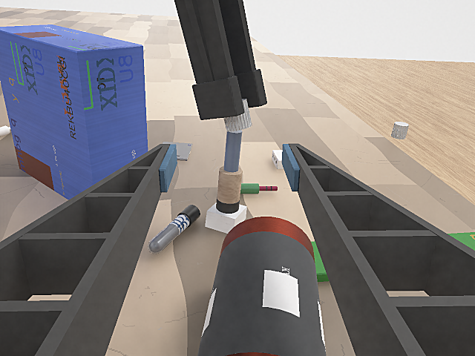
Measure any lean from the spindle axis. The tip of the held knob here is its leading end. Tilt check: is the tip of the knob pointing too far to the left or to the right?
right

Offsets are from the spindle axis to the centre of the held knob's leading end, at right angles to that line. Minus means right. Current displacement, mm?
-2.5 mm

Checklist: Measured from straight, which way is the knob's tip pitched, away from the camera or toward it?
The tip is pitched 6° toward the camera.

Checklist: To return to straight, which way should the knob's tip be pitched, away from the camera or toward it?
The tip should be pitched 6° away from the camera.

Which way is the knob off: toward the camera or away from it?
Toward the camera, 7.0 mm.

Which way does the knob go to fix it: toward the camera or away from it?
Away from the camera, 7.0 mm.

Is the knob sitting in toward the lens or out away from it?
in
